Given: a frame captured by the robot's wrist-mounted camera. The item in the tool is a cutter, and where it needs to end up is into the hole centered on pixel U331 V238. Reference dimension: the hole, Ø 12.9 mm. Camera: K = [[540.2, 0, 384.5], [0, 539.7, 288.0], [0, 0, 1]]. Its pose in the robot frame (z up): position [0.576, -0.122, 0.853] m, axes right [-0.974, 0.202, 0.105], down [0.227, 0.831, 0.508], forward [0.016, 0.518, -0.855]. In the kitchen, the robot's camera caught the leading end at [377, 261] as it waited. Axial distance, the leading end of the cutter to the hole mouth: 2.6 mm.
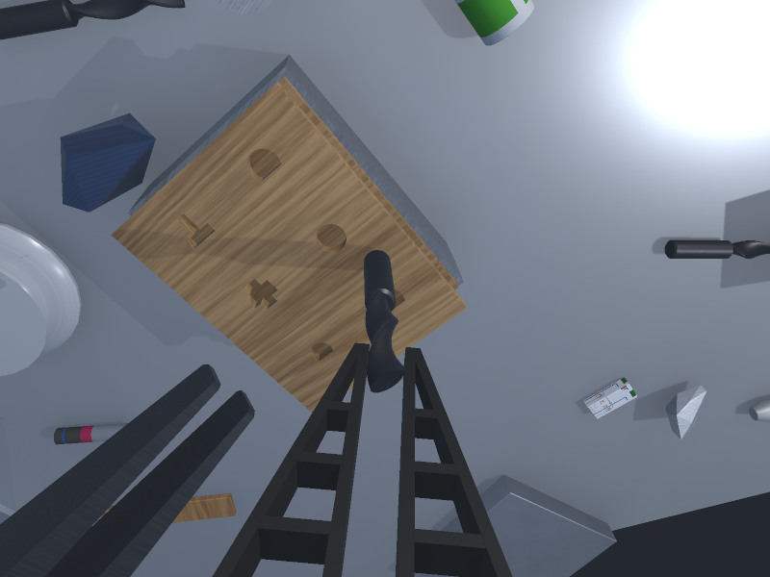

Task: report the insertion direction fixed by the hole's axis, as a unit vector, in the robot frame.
[-0.04, 0.08, -1.00]
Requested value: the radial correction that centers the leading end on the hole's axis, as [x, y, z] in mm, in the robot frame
[16.7, -13.5, -1.8]
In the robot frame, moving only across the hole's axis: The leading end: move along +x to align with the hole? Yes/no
yes
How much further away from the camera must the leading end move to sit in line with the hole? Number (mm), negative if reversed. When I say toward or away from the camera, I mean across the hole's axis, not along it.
-9
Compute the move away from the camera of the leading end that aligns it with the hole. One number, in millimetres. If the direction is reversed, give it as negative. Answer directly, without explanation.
-9
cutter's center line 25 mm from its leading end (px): [379, 287]
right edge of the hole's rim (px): [346, 238]
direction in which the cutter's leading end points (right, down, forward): [-0.05, -0.45, 0.89]
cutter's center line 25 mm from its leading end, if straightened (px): [379, 287]
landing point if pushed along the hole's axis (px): [376, 259]
